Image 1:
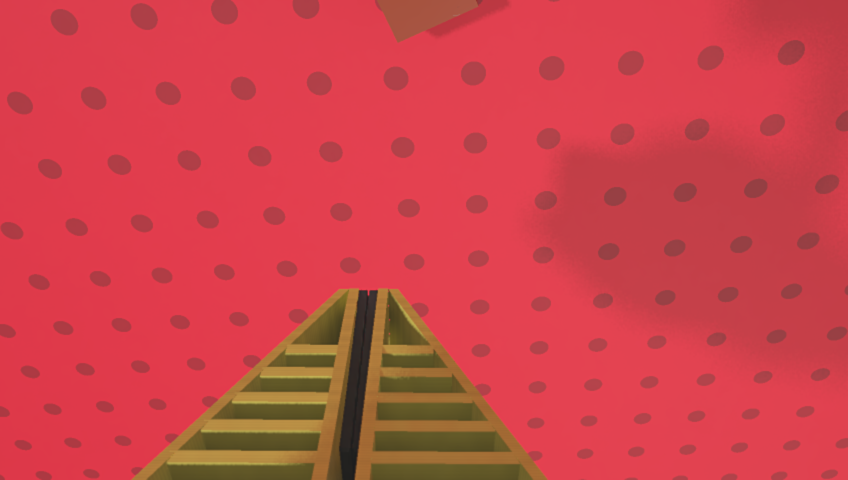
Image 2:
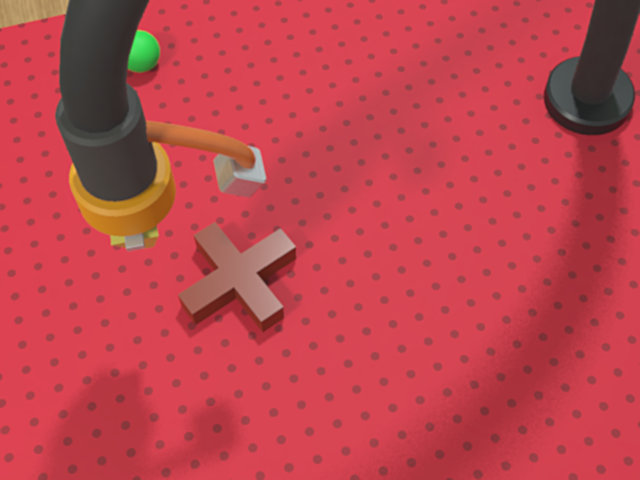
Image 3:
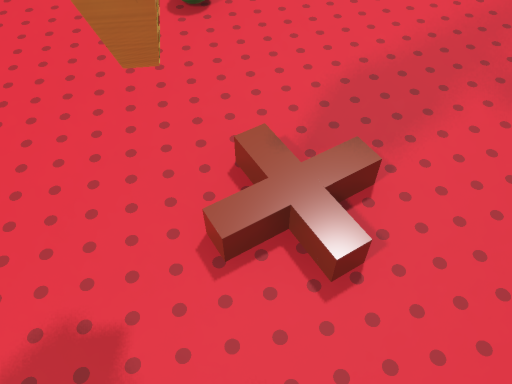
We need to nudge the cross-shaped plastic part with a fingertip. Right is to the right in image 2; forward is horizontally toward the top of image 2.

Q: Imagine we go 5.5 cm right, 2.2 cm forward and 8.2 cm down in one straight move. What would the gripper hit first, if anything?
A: Nothing
